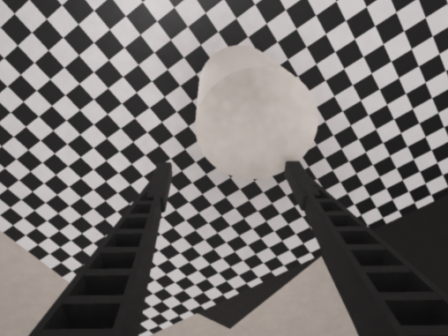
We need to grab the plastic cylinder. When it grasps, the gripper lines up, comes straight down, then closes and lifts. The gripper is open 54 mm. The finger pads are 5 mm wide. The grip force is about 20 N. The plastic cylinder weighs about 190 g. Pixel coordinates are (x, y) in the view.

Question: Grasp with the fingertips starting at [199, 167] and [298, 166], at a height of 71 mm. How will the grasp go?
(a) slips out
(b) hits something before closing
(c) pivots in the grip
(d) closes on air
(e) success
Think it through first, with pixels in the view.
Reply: Way in: clear.
The fingers overlap it by 6 mm from their tips.
They meet a corner or a slope.
That's too steep for friction to hold.
Answer: a
